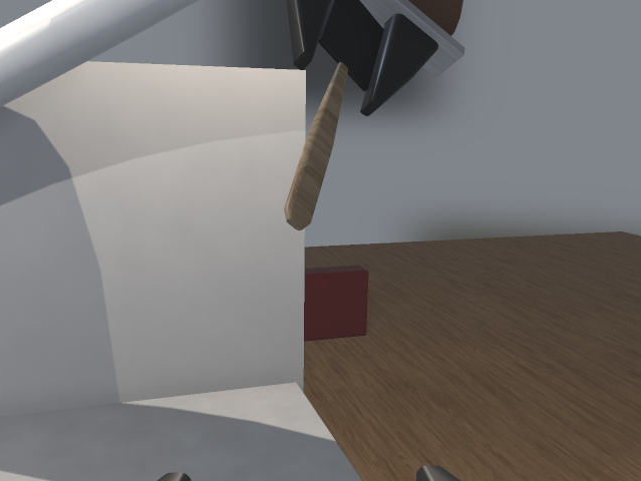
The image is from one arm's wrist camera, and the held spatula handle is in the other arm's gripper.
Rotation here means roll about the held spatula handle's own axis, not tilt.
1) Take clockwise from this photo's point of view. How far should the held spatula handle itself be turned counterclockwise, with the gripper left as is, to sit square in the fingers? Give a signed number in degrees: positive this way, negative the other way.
13
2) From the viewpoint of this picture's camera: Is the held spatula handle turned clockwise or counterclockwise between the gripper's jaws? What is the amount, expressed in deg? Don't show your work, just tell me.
13° clockwise
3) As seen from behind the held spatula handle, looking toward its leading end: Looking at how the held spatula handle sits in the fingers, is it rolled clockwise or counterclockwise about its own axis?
counterclockwise
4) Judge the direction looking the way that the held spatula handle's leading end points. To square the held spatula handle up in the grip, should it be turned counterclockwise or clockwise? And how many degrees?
13° clockwise
